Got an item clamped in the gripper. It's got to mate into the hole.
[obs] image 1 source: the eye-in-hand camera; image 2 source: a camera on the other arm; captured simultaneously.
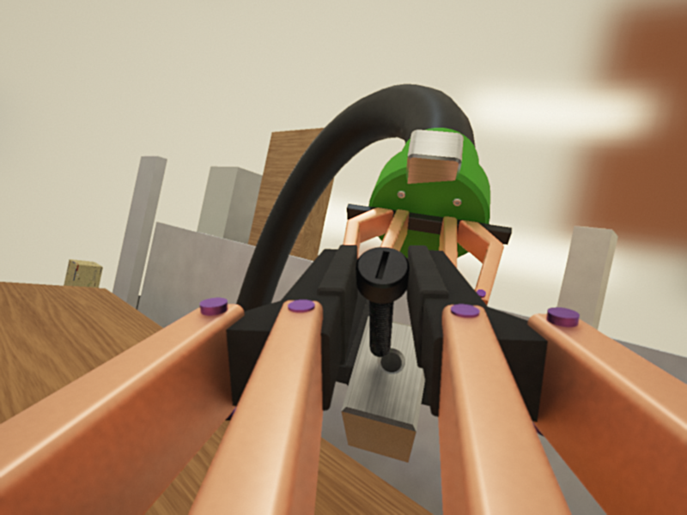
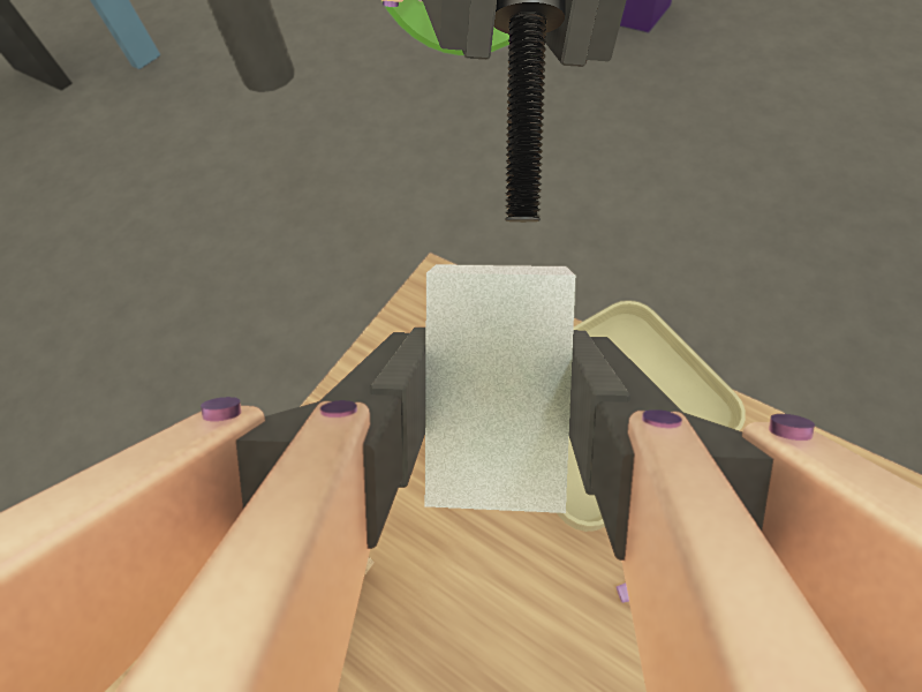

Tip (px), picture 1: (380, 348)
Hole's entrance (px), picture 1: (391, 360)
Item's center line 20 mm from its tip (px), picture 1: (380, 319)
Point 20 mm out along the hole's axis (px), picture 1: (392, 336)
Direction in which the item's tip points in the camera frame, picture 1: [0.04, 0.66, 0.75]
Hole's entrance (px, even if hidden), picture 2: (501, 267)
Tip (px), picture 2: (522, 221)
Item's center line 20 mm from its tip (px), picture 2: (525, 124)
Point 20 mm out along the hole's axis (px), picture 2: (503, 173)
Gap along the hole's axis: 10.1 mm
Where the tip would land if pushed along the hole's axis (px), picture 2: (521, 267)
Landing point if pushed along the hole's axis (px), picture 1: (379, 360)
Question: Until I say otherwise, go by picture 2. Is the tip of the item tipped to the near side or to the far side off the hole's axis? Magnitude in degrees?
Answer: 1° to the far side
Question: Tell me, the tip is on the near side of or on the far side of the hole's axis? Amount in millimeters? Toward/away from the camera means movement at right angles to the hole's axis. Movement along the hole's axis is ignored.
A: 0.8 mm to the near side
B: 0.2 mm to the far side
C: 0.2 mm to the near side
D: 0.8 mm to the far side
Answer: D
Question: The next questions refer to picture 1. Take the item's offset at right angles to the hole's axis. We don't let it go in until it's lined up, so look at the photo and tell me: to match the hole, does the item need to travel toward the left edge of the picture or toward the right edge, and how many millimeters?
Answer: Toward the right edge, 4.5 mm
